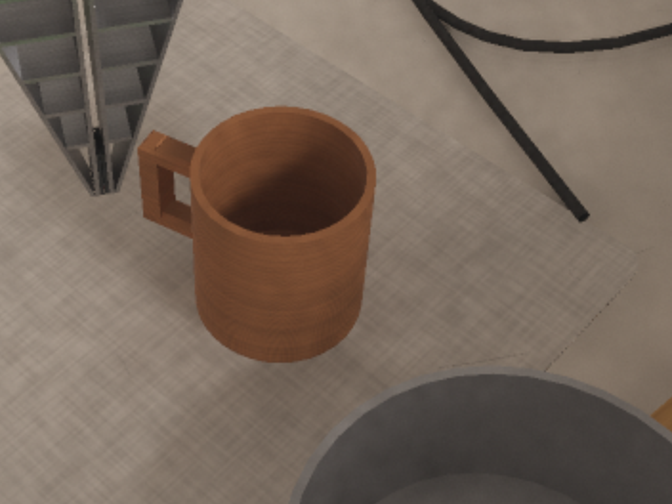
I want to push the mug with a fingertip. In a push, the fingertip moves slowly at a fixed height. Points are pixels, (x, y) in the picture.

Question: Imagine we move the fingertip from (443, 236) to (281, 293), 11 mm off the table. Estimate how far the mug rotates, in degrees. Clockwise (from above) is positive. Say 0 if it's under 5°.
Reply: 20
